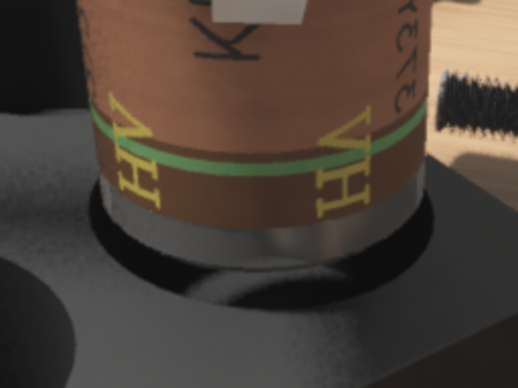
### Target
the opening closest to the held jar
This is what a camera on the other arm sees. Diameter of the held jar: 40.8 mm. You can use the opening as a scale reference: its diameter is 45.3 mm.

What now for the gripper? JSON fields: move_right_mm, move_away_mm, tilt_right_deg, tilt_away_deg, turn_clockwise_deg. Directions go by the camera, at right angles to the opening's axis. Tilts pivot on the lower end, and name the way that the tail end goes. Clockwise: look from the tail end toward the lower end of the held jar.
{"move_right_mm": -0.1, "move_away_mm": 2.8, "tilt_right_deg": 3, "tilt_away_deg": -2, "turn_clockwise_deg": 0}
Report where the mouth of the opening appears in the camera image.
(263, 205)
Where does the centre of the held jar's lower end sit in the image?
(264, 193)
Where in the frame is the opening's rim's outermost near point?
(260, 309)
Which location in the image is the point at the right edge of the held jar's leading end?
(407, 191)
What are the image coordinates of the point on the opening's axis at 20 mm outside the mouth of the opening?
(267, 65)
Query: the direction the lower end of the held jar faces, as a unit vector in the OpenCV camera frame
[-0.01, 0.77, 0.64]
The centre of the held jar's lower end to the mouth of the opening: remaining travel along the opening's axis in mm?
3.6 mm
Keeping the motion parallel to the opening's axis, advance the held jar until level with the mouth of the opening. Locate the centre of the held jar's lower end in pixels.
(263, 217)
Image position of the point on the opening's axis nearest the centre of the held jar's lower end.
(263, 181)
